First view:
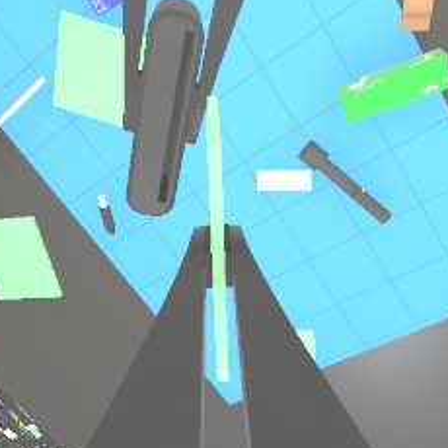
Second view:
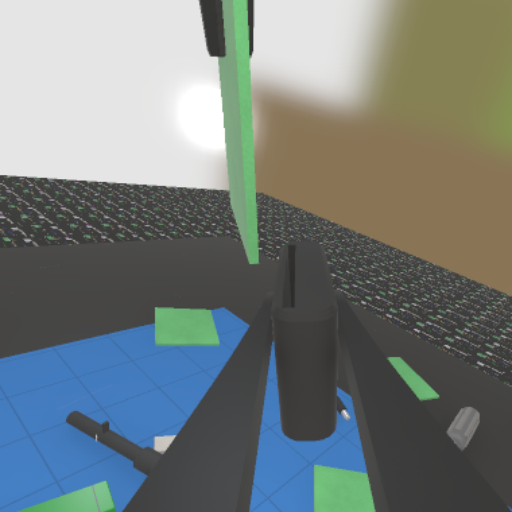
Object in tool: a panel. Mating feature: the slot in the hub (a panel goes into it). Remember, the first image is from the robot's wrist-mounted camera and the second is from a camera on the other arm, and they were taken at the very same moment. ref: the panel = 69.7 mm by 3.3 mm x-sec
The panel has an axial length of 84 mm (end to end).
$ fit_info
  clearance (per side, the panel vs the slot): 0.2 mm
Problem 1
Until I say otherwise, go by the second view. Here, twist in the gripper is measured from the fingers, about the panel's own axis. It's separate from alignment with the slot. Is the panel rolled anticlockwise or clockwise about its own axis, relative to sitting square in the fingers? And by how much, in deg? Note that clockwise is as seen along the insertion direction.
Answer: 0.0°

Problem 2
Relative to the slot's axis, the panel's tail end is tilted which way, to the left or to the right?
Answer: right

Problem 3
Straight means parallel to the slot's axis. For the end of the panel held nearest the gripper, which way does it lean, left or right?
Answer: right

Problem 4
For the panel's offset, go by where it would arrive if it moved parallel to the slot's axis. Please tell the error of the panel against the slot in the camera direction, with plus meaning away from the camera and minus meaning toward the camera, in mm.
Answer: +20 mm

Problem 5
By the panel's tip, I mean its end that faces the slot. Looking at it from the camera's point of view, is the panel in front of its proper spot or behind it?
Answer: behind

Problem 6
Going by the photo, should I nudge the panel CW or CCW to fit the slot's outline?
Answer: Nudge it 13.8° CW.

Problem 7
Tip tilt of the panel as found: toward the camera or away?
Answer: As found, the tip is tilted 6.9° away from the camera.

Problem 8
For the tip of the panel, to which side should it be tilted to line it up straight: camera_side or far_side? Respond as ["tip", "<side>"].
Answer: ["tip", "camera_side"]

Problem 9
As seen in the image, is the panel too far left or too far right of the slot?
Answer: Too far left
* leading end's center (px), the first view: x=215, y=185
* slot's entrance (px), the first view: x=175, y=124
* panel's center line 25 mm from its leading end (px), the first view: x=216, y=204
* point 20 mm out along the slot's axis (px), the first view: x=174, y=140
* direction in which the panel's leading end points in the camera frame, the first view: [-0.05, -0.44, 0.90]
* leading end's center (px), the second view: x=242, y=228
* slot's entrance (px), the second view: x=290, y=269
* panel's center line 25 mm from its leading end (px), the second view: x=237, y=164
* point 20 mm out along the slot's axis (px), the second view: x=287, y=217
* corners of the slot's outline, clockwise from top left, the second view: x=287, y=244, x=295, y=244, x=294, y=307, x=282, y=307
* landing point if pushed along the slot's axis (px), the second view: x=245, y=257
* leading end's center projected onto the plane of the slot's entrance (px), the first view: x=214, y=174

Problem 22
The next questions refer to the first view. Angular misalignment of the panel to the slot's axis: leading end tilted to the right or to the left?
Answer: right

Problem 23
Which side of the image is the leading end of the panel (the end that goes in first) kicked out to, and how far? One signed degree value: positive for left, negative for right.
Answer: -2.0°
